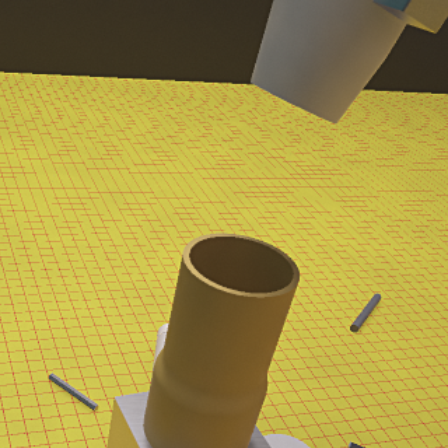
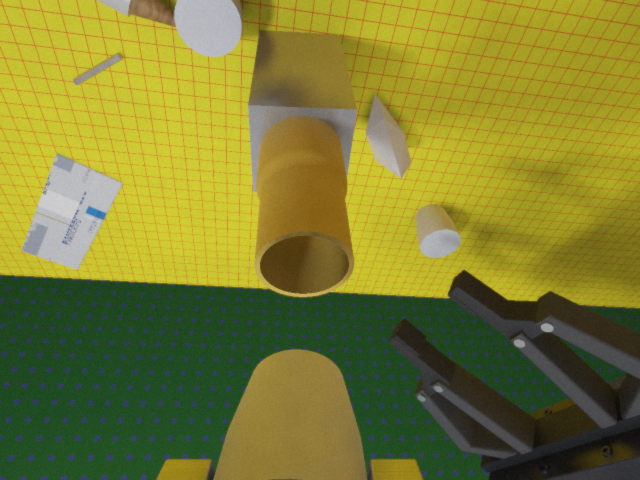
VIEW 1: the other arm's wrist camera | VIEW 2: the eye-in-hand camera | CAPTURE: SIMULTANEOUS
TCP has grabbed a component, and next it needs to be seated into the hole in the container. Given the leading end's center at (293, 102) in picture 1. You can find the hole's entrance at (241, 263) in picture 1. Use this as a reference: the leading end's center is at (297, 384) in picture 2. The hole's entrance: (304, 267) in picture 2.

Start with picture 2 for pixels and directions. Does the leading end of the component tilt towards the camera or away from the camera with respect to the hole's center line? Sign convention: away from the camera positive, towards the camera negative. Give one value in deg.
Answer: 18

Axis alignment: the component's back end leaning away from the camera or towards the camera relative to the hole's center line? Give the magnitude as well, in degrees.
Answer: 18° towards

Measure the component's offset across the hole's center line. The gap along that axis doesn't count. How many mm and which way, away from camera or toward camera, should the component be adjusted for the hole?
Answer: 4.8 mm away from the camera.

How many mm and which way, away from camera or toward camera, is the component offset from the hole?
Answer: 4.8 mm toward the camera.
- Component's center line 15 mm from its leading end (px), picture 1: (324, 39)
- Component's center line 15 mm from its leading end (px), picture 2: (294, 436)
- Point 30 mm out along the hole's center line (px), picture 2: (307, 345)
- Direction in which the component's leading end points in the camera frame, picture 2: [0.00, -0.46, 0.89]
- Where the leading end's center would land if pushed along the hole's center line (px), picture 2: (296, 257)
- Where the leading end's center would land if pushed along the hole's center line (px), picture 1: (250, 256)

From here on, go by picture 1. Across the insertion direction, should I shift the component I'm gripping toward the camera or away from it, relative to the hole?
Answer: I should shift it toward the camera.

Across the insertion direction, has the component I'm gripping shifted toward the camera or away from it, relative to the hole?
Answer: It has shifted away from the camera.
